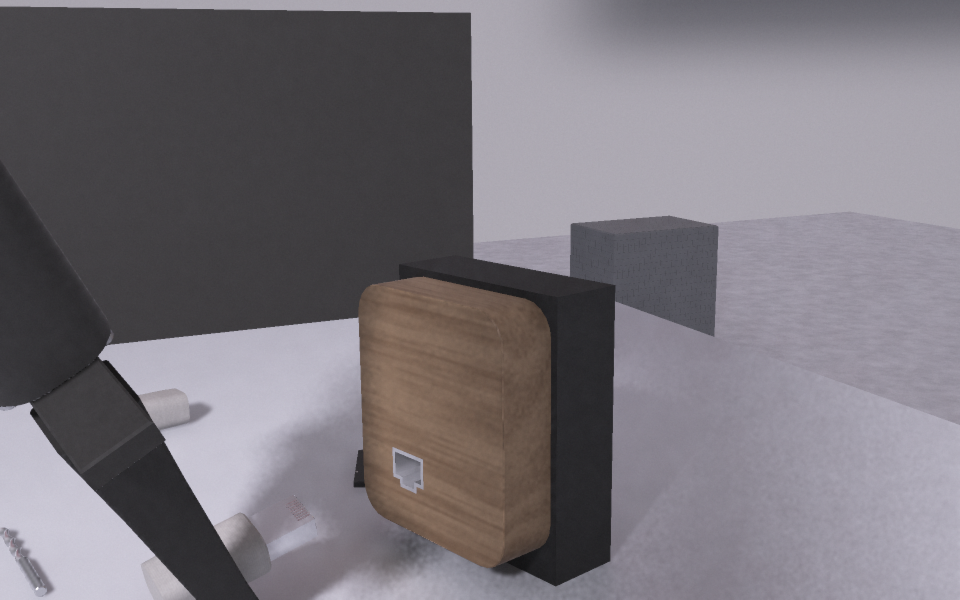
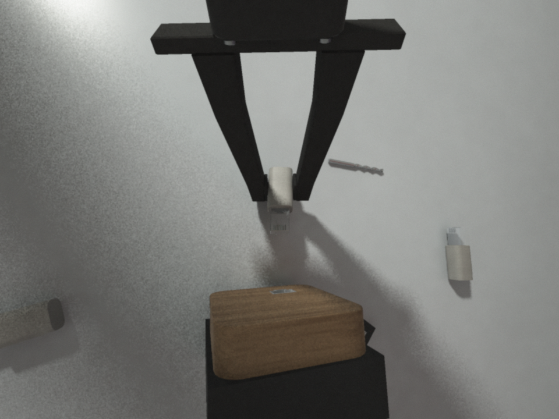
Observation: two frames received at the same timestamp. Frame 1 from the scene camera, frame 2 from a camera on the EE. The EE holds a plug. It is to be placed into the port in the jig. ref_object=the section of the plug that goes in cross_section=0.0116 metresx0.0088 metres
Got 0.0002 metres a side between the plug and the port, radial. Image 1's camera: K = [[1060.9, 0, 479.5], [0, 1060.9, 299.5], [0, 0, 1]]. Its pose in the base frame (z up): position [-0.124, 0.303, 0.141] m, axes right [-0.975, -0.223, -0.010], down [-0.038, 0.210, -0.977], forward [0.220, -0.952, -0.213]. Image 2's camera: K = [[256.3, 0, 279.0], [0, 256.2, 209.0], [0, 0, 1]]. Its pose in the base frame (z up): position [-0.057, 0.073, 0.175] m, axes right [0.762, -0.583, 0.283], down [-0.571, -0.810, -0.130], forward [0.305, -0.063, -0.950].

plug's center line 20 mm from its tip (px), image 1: (239, 549)
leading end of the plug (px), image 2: (279, 232)
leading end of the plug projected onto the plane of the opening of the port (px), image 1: (406, 481)
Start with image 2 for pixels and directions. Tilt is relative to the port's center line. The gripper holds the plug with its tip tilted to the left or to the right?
The tip is tilted to the left.
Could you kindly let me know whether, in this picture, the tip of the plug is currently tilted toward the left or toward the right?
The tip is tilted toward the left.
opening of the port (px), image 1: (407, 468)
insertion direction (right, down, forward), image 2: [0.04, 0.99, -0.12]
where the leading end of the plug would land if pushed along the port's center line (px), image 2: (281, 290)
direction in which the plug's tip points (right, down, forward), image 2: [-0.02, 0.92, -0.39]
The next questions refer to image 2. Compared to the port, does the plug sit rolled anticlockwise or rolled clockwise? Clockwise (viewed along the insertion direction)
clockwise
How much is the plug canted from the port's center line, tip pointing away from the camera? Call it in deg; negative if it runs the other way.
-15.8
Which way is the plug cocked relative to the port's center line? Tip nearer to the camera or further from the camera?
nearer
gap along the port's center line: 3.45 cm
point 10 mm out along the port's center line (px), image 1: (380, 476)
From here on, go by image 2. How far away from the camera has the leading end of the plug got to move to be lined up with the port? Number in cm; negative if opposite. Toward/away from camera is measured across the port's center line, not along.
-0.45
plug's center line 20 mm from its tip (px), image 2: (280, 203)
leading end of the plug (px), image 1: (306, 514)
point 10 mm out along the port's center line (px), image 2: (282, 274)
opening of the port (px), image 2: (282, 291)
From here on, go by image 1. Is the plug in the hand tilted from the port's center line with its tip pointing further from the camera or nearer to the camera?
nearer
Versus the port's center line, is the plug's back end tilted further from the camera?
yes
